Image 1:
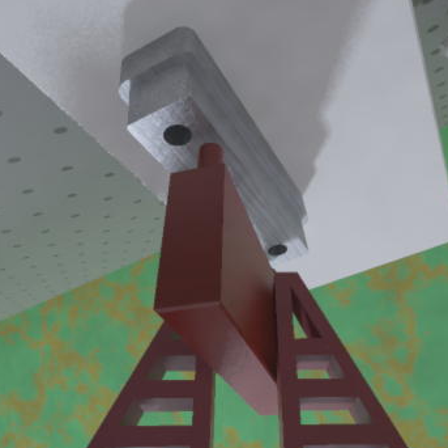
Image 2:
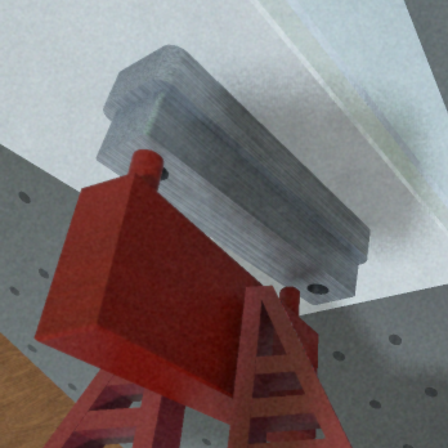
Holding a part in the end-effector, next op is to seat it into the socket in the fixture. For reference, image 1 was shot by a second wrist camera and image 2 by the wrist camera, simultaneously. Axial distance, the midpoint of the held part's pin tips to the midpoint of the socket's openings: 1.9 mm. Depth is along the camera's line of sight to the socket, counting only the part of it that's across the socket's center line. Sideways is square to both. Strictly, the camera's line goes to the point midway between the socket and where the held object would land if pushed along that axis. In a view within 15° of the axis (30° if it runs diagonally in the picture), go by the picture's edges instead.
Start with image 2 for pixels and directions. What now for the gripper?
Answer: Swing the part's tail end 5 degrees left and 4 degrees farther from the camera, pivoting on its leading end. Turn it 11 degrees counterclockwise, as seen from its tail end. Move the part 0.32 cm right and 0.32 cm farther from the camera. Then push it straight in.
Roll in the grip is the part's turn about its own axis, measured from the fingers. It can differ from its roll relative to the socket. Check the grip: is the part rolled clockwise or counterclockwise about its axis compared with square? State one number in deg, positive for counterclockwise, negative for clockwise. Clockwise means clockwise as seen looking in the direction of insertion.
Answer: 15
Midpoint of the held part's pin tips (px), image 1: (244, 220)
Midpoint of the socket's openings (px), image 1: (236, 202)
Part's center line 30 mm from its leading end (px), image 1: (244, 349)
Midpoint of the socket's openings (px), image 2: (248, 239)
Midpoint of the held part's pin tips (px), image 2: (232, 235)
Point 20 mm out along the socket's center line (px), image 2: (228, 325)
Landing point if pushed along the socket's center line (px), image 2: (234, 227)
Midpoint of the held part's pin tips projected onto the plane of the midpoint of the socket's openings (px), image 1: (243, 213)
